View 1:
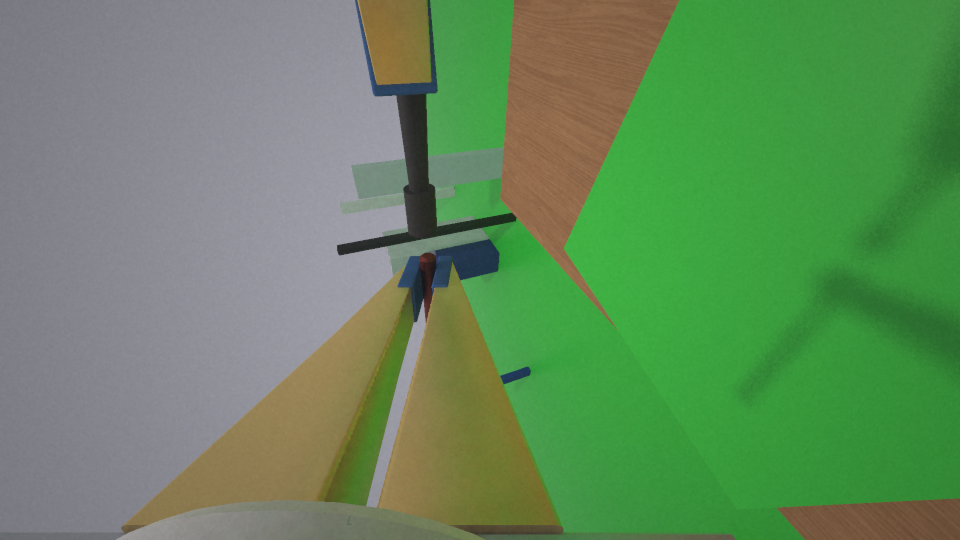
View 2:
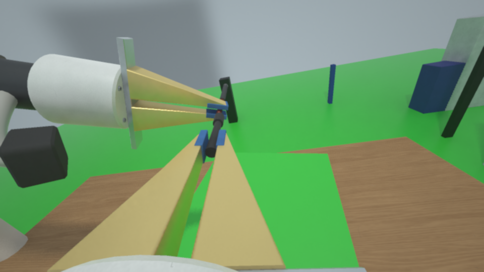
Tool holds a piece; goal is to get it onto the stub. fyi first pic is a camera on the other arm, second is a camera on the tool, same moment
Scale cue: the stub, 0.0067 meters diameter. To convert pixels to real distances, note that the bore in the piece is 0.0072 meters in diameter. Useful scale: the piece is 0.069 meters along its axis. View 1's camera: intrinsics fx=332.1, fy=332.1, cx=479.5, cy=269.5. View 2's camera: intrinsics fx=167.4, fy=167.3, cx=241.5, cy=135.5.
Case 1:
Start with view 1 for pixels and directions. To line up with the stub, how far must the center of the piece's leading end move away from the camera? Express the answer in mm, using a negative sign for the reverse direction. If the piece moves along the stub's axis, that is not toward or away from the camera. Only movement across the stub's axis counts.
-1.9
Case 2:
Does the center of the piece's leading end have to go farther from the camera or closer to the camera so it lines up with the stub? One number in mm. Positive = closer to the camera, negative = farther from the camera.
1.9
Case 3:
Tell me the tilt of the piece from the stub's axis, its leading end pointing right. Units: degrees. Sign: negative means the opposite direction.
0
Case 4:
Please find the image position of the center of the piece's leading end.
x=422, y=231
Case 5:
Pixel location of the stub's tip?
x=427, y=255
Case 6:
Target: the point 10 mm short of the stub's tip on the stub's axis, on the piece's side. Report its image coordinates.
x=425, y=234
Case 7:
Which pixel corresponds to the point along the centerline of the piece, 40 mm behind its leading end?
x=413, y=120
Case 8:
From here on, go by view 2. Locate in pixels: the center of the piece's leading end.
x=219, y=117
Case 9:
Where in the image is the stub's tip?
x=218, y=114
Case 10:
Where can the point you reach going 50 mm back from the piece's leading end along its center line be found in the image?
x=214, y=140
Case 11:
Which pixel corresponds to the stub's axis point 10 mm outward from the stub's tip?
x=218, y=117
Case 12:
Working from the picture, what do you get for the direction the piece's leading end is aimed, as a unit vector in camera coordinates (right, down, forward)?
[-0.02, -0.51, 0.86]
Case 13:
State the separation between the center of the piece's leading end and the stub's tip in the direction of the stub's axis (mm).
10.3 mm
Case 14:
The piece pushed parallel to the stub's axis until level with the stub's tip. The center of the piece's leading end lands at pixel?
x=220, y=113
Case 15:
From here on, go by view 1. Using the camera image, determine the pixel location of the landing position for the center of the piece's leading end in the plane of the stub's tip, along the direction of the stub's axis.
x=424, y=252
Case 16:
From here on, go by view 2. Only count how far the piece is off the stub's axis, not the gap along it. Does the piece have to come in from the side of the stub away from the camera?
No
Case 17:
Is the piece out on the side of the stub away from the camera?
No
